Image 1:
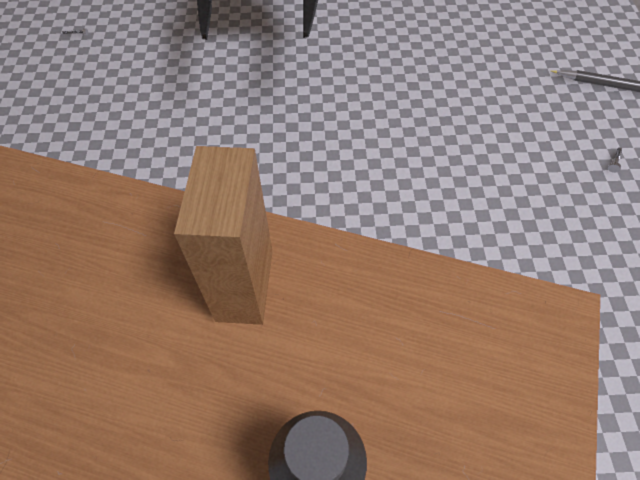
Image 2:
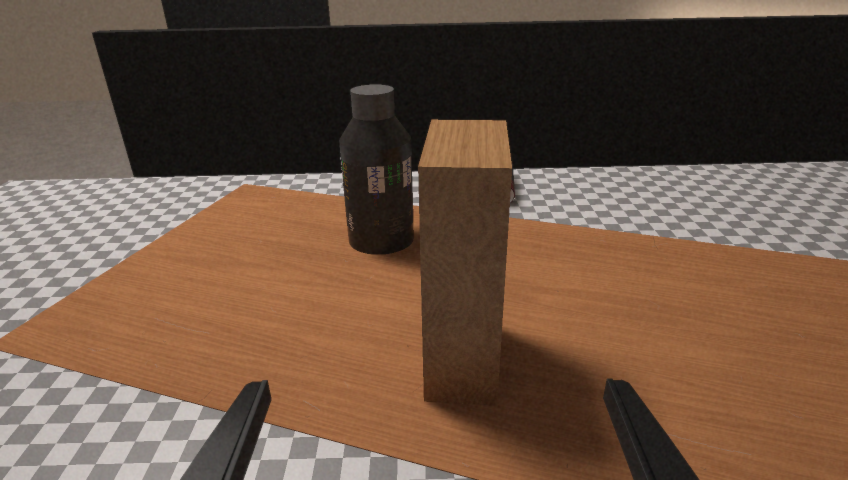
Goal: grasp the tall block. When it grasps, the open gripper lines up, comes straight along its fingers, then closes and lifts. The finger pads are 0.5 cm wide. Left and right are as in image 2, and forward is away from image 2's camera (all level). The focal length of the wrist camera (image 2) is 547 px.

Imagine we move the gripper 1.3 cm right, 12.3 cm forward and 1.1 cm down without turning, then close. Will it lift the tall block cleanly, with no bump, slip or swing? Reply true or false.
true
